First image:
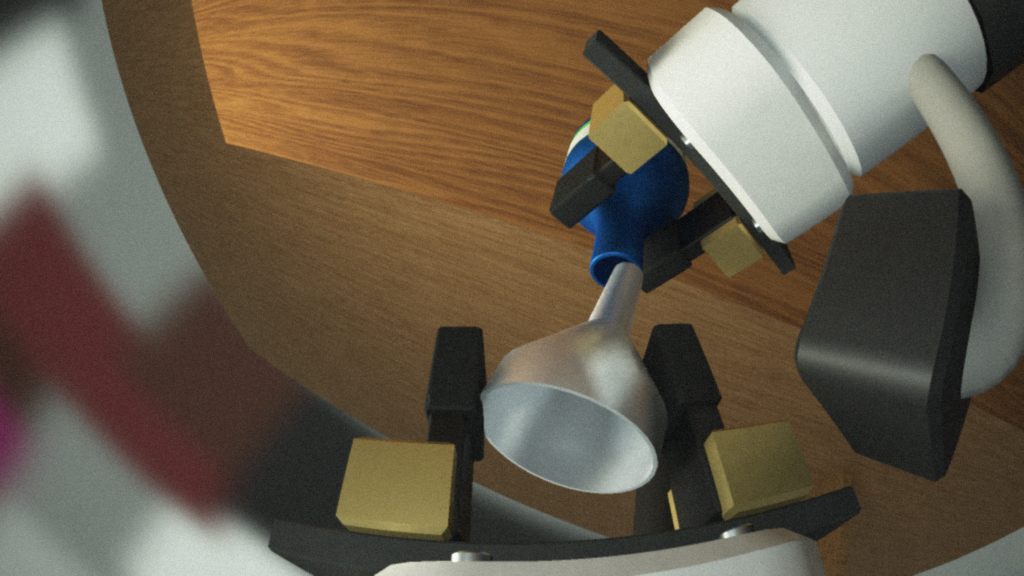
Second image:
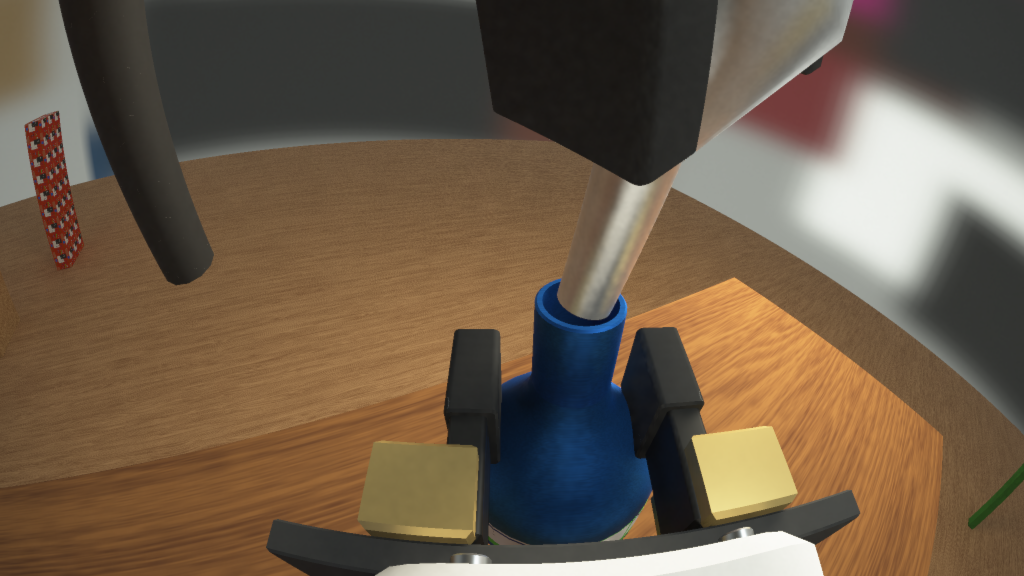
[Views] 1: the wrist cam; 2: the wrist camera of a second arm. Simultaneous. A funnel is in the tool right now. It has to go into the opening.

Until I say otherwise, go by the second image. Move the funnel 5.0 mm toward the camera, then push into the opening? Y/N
No. That move goes the wrong way. Tilt the funnel's tail end 12° left, pivoting on its tip. Move the funnel 5.0 mm away from the camera. Then slide it straight in.
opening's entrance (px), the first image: (615, 272)
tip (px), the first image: (628, 275)
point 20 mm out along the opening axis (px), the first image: (608, 324)
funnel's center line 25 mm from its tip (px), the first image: (607, 332)
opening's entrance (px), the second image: (581, 301)
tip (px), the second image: (584, 301)
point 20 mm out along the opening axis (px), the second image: (592, 192)
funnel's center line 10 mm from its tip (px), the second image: (605, 247)
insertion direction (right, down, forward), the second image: [0.00, 0.82, 0.57]
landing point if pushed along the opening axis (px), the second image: (582, 319)
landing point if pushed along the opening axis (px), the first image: (629, 266)
